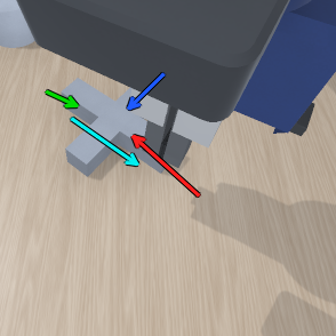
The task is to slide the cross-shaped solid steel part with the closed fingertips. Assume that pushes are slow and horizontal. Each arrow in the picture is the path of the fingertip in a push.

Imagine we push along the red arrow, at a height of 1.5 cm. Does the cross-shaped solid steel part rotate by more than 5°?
No
